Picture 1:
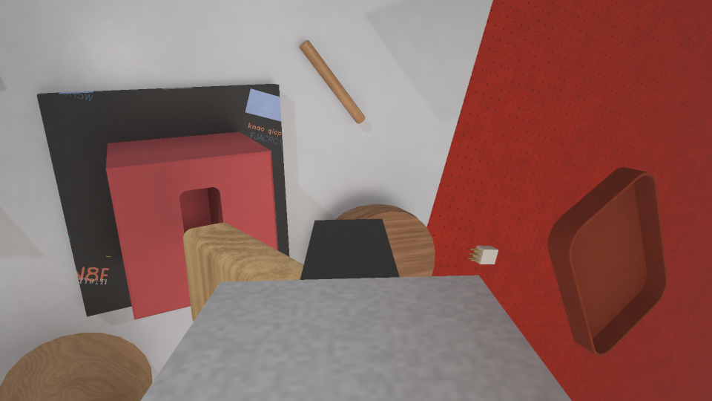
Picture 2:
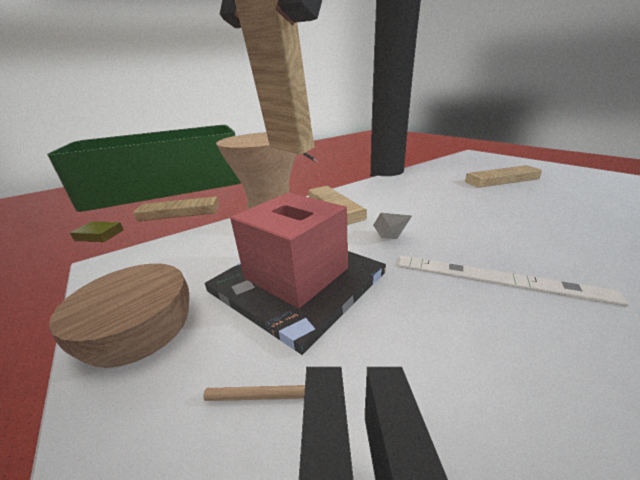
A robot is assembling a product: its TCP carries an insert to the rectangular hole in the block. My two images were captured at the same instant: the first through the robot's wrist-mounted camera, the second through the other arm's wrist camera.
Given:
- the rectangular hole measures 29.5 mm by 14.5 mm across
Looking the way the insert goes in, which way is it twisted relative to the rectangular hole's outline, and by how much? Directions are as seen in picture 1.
Clockwise, 2°
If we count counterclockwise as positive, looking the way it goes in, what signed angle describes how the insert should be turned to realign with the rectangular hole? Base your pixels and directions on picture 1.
2°
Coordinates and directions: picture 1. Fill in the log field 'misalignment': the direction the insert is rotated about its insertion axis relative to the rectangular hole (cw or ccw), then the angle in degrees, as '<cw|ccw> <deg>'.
cw 2
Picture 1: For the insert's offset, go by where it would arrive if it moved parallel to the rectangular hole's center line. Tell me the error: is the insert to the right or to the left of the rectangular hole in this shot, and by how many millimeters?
To the left, 4.3 millimeters
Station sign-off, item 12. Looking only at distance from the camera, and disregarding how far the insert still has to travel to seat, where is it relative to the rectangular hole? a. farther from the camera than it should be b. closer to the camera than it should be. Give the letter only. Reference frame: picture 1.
b
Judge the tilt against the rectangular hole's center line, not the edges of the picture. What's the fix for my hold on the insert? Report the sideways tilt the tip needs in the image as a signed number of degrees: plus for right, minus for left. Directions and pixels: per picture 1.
11°
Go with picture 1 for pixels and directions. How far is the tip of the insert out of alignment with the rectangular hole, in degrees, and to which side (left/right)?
11 degrees, left
